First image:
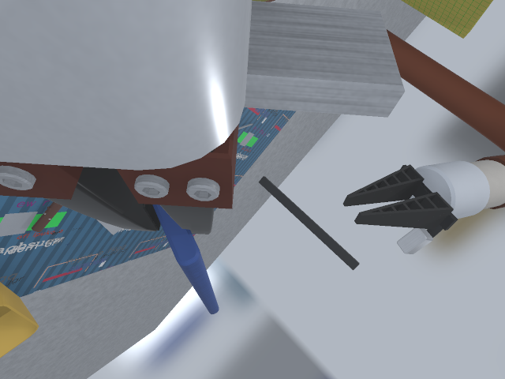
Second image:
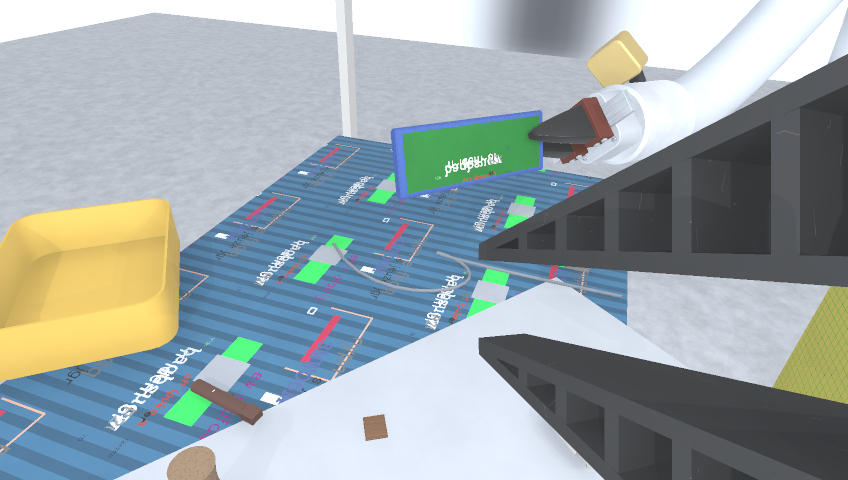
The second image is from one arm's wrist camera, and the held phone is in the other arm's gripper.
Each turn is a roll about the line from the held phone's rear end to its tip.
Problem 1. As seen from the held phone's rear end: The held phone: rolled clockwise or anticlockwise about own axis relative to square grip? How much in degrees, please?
anticlockwise, 31.0 degrees
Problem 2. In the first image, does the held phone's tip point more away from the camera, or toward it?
away
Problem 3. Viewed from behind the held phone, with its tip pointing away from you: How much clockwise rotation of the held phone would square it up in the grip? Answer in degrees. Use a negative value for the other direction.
31.0
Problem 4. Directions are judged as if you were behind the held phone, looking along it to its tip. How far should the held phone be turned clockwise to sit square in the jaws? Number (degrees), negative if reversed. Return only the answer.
31.0
